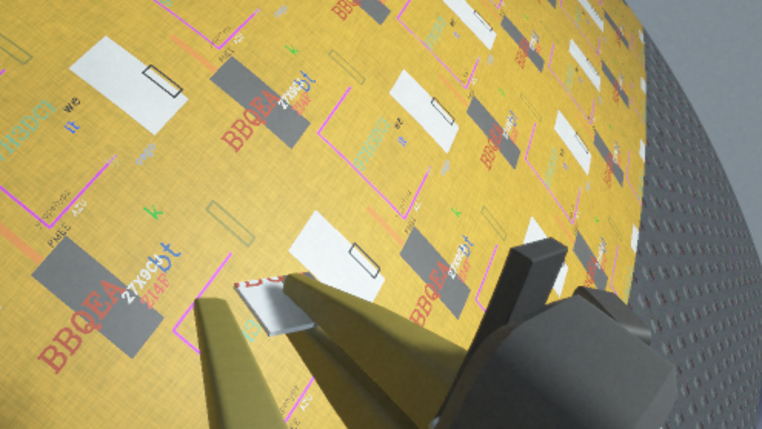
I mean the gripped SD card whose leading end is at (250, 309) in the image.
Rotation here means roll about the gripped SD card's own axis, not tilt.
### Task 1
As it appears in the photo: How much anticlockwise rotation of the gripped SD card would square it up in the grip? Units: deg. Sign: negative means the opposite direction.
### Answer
8
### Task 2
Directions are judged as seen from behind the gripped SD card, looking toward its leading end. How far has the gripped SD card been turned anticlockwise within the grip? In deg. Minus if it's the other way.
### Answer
8
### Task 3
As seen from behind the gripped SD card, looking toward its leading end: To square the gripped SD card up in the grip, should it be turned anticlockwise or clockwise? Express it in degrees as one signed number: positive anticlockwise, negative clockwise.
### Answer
-8
